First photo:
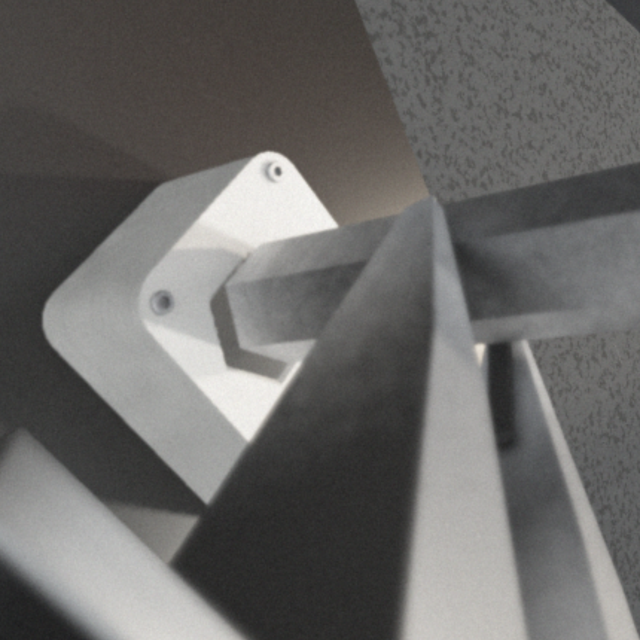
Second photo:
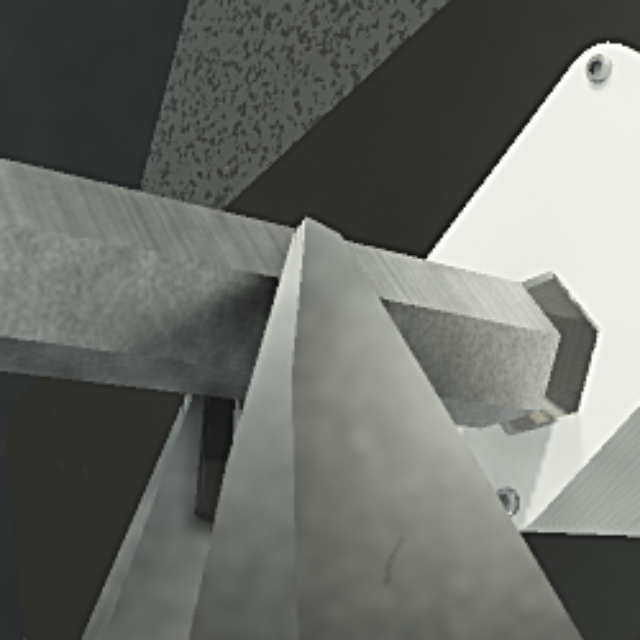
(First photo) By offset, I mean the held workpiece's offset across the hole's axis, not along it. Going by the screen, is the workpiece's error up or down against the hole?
The error is up on the screen.
